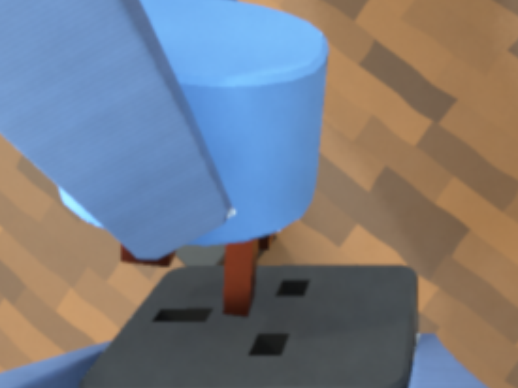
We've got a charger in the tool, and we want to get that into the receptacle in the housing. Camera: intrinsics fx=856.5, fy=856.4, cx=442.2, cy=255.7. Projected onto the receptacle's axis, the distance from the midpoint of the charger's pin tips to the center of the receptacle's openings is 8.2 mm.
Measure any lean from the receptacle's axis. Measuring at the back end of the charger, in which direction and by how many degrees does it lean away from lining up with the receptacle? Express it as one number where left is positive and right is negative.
-7°

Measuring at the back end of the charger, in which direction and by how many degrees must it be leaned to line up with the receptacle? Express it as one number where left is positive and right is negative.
+7°

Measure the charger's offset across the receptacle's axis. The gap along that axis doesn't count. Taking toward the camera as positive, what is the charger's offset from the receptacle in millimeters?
-3.3 mm

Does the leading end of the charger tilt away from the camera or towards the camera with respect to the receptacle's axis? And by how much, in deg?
away, 9°

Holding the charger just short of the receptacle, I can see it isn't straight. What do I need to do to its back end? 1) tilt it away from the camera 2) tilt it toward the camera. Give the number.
1

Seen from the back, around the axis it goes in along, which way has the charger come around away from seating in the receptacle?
Counterclockwise

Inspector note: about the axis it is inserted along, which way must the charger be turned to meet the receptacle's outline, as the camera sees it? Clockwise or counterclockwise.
clockwise
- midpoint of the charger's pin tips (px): (193, 266)
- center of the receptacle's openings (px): (226, 314)
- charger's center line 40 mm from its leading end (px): (198, 32)
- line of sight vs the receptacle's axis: 65°
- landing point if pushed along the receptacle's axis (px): (199, 310)
